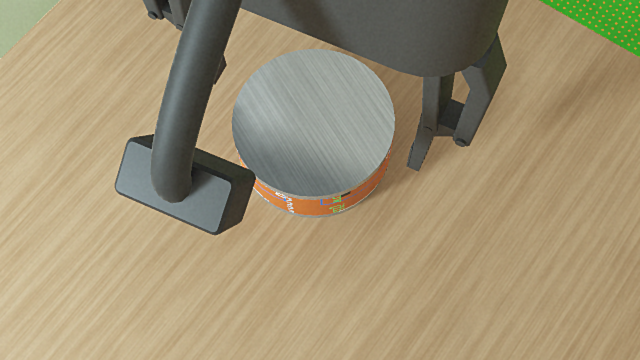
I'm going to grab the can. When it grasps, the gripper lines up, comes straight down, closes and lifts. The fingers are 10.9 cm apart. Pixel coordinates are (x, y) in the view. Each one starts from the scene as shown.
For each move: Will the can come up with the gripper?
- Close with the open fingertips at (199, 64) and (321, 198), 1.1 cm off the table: No
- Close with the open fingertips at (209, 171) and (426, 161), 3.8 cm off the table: No
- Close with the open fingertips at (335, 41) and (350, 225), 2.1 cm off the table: Yes
